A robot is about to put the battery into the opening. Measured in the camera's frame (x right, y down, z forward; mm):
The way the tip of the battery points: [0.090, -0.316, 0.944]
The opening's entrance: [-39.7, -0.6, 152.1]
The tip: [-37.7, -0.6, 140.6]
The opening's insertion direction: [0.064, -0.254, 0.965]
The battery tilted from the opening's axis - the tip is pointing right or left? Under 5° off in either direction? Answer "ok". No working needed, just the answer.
ok
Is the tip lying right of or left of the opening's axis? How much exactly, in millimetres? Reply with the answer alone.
Right, 2.7 mm
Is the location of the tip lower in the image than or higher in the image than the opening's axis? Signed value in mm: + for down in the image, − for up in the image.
-2.9
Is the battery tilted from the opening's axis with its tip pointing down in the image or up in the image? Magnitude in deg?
Up, 3.7°
